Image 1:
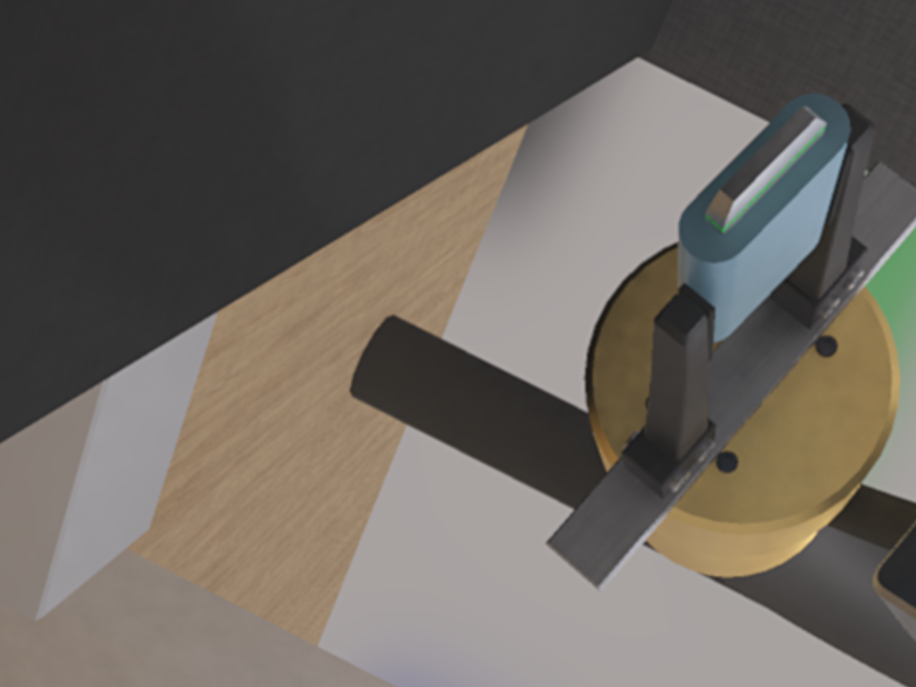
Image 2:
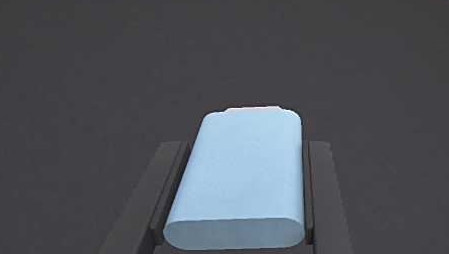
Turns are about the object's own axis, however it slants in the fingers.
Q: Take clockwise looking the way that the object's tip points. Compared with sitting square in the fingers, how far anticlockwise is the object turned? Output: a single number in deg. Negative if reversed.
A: 3
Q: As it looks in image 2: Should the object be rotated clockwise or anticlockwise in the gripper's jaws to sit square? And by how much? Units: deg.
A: Clockwise, 3°
